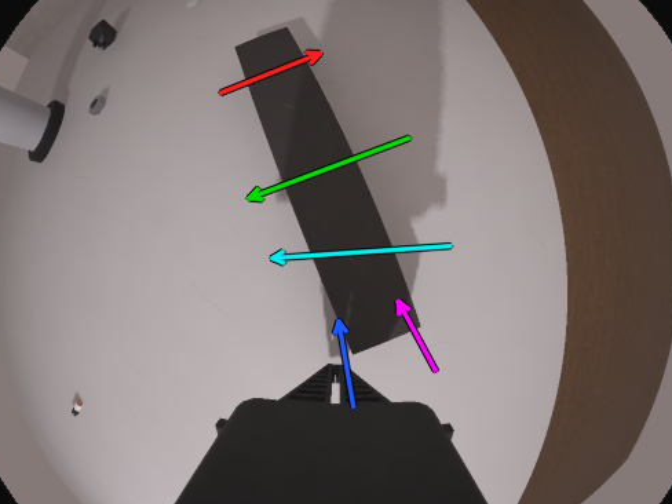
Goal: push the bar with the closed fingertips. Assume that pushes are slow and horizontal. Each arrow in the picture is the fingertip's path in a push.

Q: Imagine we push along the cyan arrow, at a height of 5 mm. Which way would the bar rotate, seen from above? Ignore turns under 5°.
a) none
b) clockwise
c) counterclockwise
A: b

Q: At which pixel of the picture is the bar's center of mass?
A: (313, 160)

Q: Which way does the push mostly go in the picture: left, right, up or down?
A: left
